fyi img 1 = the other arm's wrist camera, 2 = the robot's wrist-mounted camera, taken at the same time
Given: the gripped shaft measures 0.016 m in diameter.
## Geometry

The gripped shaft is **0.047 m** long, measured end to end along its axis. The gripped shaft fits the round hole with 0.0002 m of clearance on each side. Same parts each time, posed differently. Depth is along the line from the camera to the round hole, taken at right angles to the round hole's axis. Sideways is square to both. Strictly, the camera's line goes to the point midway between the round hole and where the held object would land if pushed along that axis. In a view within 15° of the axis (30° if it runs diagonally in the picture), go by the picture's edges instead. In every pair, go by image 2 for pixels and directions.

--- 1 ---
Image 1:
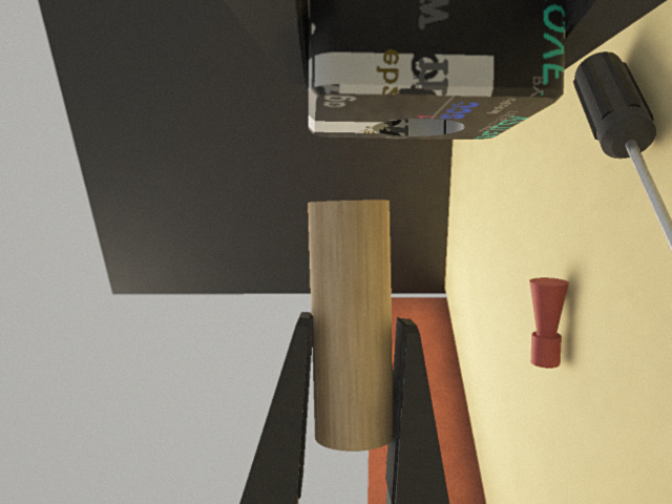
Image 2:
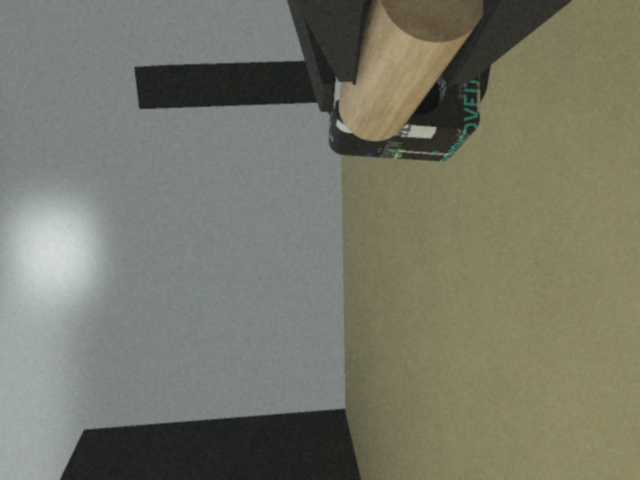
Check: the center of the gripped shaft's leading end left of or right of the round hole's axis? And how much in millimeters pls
7 mm left
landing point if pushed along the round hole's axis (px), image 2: (366, 126)
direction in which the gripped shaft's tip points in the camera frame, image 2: [-0.09, 0.13, 0.99]

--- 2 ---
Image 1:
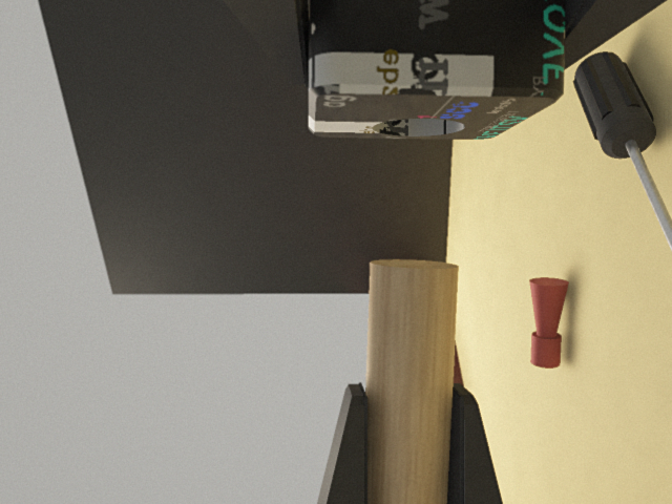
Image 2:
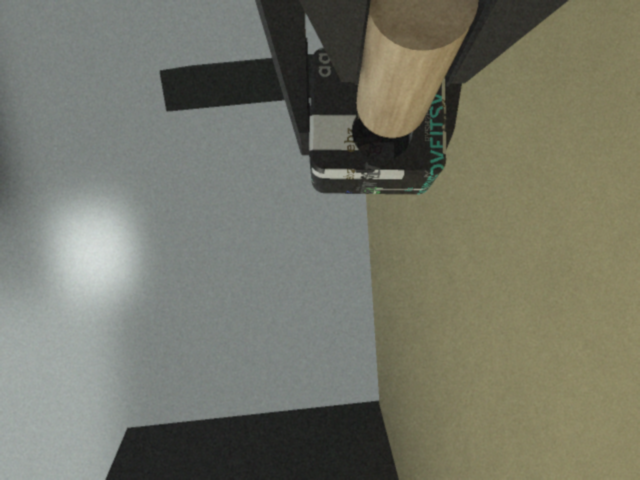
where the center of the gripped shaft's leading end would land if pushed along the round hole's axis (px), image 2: (381, 138)
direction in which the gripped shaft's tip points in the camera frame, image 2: [0.03, 0.08, 1.00]

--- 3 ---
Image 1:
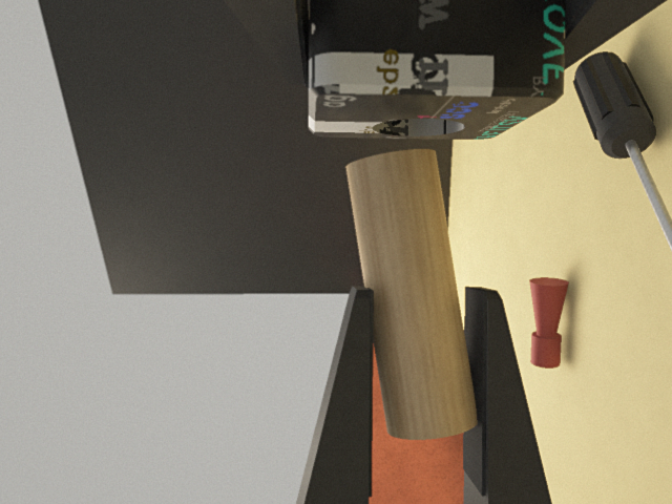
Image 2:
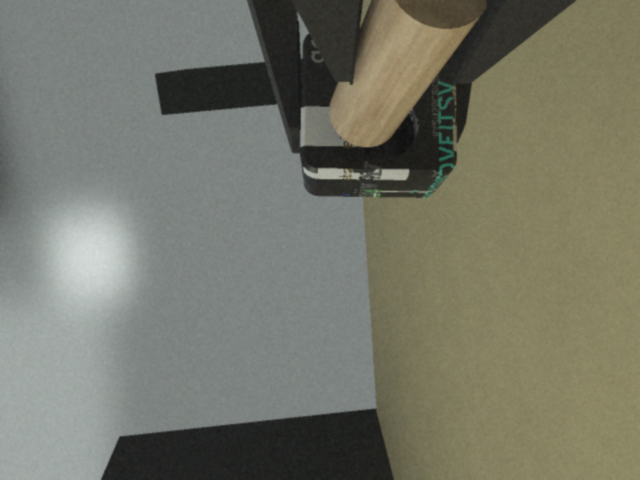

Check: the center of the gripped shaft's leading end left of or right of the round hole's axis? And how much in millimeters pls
5 mm left
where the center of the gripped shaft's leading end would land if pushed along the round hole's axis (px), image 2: (362, 122)
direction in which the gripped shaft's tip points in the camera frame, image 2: [-0.16, 0.20, 0.97]

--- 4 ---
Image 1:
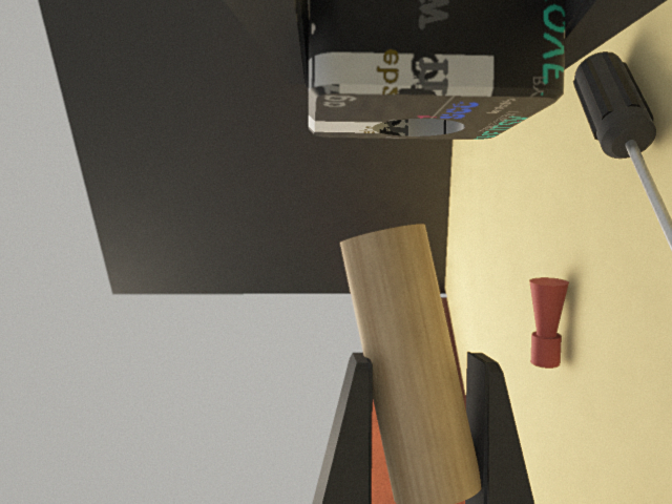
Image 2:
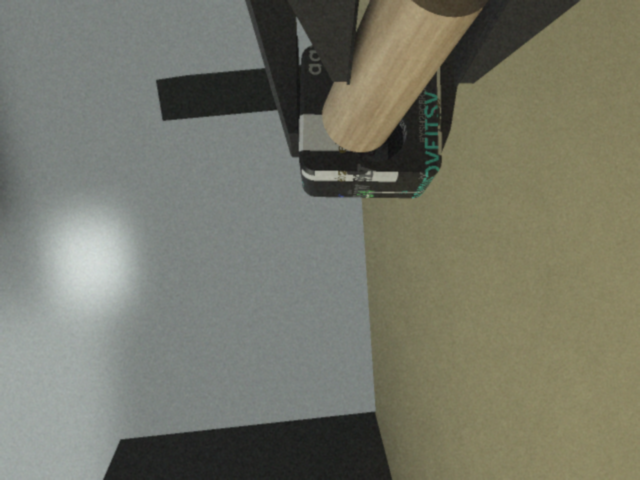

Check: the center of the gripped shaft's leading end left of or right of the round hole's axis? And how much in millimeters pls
5 mm left
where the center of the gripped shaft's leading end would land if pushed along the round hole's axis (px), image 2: (352, 146)
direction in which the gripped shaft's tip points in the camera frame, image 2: [-0.20, 0.26, 0.94]

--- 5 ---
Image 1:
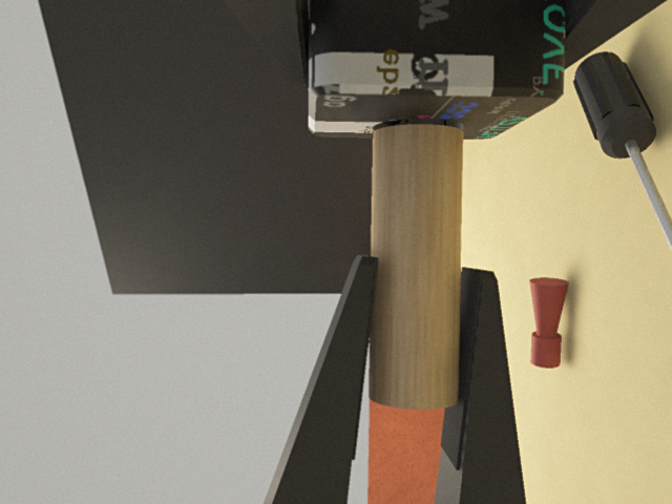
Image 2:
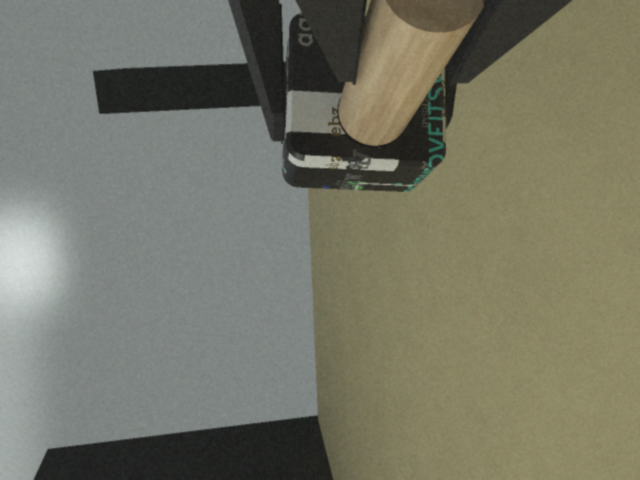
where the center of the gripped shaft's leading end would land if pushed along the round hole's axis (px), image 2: (372, 113)
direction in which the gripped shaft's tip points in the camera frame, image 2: [-0.09, 0.18, 0.98]
